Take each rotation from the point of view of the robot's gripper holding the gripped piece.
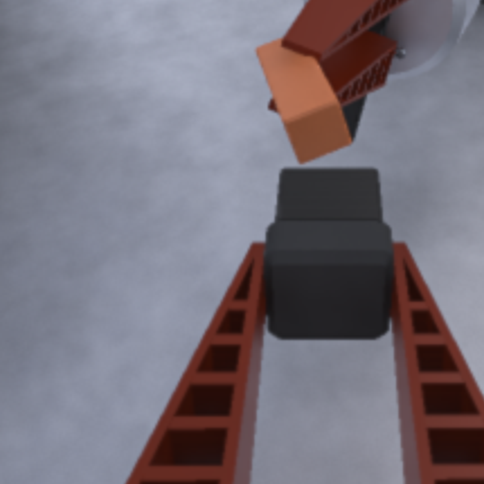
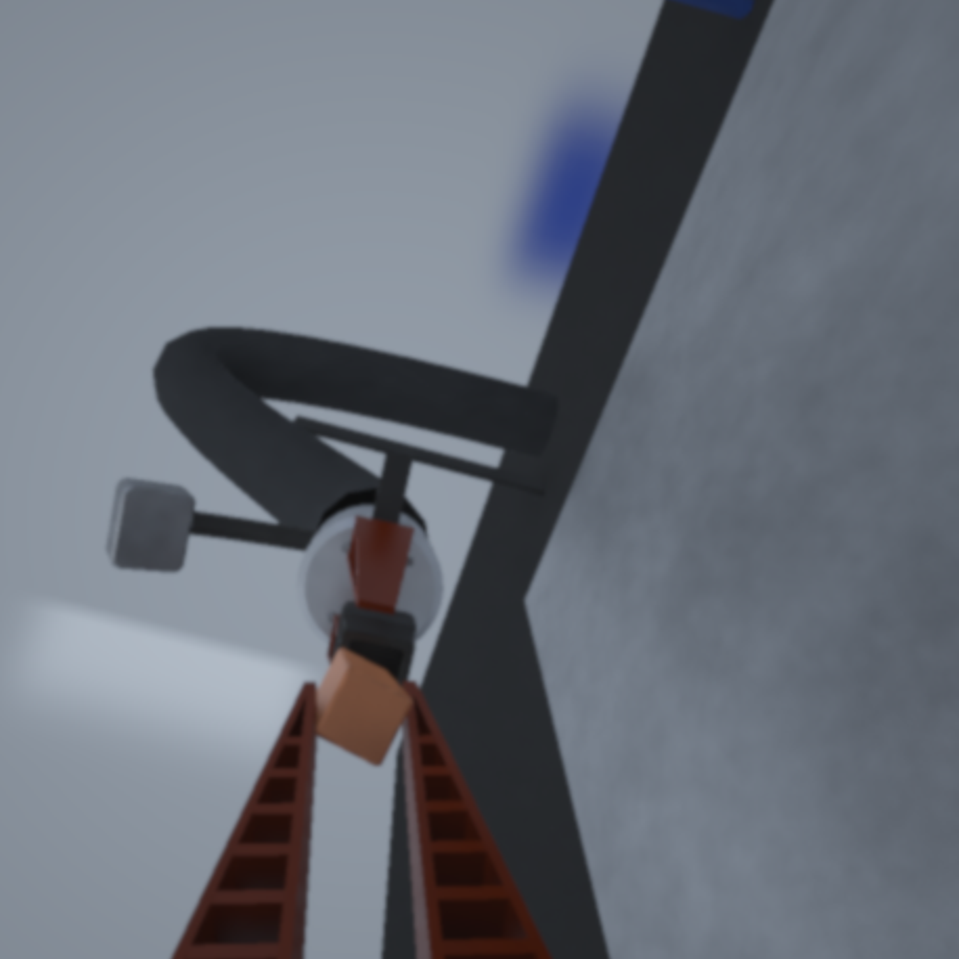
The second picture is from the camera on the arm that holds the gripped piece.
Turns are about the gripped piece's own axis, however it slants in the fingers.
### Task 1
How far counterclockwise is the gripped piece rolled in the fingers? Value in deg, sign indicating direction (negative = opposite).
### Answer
-28
